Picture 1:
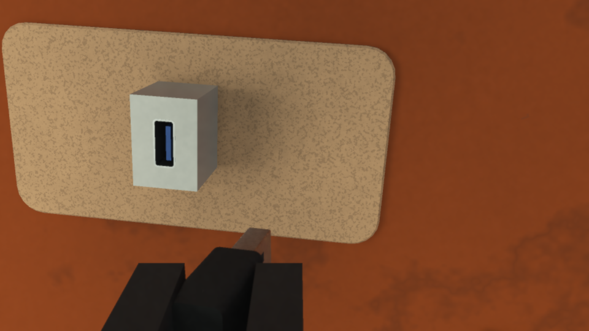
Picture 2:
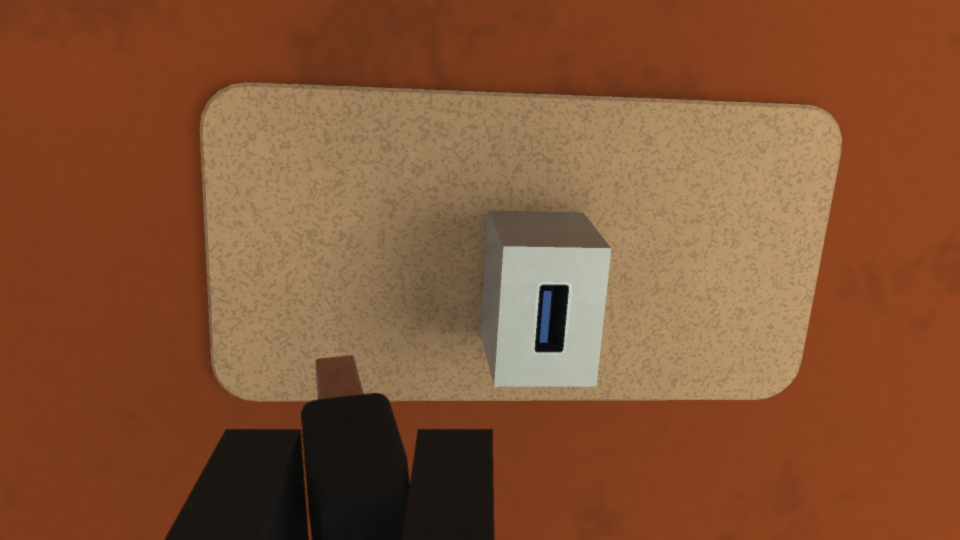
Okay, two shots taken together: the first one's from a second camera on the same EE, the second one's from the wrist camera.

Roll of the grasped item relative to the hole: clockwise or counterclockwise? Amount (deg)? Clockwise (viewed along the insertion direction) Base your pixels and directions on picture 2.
3° counterclockwise
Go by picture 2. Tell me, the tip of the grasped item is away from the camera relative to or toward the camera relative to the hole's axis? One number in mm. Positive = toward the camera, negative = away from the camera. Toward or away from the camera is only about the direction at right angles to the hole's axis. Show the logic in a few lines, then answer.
Picture 2: tip at (337, 401), hole at (551, 318)
Picture 1: tip at (260, 256), hole at (164, 144)
Let g be the gap along the axis, d the offset away from picture 2's camera, and s the offset to the right in picture 2
s ≈ -31.8 mm
In picture 2 it looks -1.9 mm out along the axis: 0.43 g + 0.88 d + 0.22 s = -1.9
In picture 1 it looks -0.4 mm out along the axis: 0.43 g - 0.41 d + 0.81 s = -0.4
Solving: g = 44.0 mm, d = -15.7 mm
=> 15.7
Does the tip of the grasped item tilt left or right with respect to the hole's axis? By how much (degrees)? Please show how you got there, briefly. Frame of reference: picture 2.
Tip at (337, 401)
20 mm back along its center line: (356, 498)
If it were straight, that would be at (329, 498)
The difference has a component of 26.2 px right
At about 10.29 px/mm, that's 26.2 / 10.29 = 2.5 mm
Its rear end leans asin(2.5 / 20) = 7° that way, so its tip points left
=> 7° left
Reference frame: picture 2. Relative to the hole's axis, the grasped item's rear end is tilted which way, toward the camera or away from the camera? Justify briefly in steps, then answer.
Tip at (337, 401)
20 mm back along its center line: (356, 498)
If it were straight, that would be at (329, 498)
The difference has a component of 7.6 px away from the camera
At about 8.81 px/mm, that's 7.6 / 8.81 = 0.9 mm
Its rear end leans asin(0.9 / 20) = 3° that way, so its tip points toward the camera
=> away
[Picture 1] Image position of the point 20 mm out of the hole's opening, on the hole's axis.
(135, 166)
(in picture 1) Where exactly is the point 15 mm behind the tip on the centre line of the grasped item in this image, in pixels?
(233, 294)
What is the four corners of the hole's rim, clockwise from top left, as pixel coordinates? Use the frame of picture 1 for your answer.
(154, 120), (173, 122), (173, 166), (155, 165)
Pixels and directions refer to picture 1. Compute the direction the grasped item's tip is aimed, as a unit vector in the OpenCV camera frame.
[0.25, -0.28, 0.93]
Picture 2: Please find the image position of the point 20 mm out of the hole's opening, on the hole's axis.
(575, 370)
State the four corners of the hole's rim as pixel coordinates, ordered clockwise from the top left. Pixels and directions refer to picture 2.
(539, 284), (569, 284), (563, 352), (534, 352)
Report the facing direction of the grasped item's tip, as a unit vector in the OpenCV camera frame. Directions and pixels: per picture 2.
[-0.25, -0.35, 0.91]
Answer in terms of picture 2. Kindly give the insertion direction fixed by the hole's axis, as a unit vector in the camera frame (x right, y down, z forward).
[-0.11, -0.34, 0.93]
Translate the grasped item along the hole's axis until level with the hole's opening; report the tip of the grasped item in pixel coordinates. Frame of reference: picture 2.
(347, 275)
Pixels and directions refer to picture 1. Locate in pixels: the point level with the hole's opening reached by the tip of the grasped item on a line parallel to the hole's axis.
(289, 181)
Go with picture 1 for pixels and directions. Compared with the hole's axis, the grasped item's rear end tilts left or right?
left
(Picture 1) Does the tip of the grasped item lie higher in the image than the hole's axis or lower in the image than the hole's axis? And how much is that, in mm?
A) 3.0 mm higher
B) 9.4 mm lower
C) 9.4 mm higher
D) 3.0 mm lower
B
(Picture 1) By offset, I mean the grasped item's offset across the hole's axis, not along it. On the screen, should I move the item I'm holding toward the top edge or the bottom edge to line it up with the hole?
top
